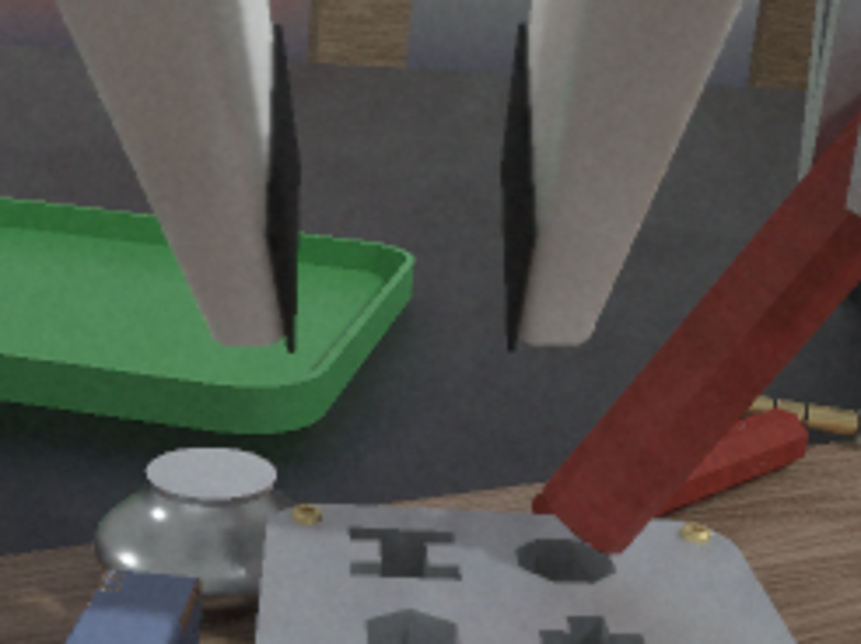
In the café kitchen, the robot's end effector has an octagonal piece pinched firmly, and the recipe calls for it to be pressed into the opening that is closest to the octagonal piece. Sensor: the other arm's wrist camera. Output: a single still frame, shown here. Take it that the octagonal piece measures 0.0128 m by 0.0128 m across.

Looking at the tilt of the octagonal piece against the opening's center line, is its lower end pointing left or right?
Left
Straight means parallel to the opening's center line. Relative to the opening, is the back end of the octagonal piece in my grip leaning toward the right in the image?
Yes
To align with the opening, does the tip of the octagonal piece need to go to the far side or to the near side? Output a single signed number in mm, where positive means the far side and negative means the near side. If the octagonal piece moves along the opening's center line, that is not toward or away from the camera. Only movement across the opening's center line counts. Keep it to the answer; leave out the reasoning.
-0.3
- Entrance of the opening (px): [565, 560]
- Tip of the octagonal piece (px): [580, 523]
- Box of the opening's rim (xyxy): [515, 538, 615, 583]
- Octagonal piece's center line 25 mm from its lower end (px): [698, 384]
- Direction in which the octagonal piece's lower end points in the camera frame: [-0.60, 0.76, 0.25]
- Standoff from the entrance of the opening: 5.6 mm
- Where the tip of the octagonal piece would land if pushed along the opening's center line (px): [575, 560]
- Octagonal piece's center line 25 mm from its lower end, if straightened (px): [601, 348]
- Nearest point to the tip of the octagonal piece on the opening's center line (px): [569, 522]
